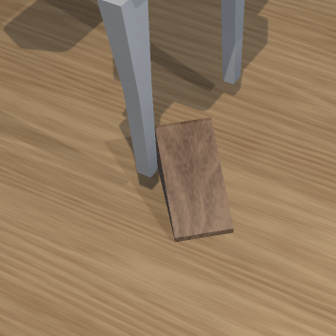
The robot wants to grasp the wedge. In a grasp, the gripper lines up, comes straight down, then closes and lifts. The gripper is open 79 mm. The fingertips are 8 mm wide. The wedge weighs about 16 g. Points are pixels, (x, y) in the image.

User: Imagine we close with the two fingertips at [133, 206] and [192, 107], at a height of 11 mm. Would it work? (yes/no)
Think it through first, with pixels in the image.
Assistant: Way in: clear.
The fingers overlap it by 19 mm from their tips.
They only catch its edge, so the first finger pushes it aside.
Answer: no
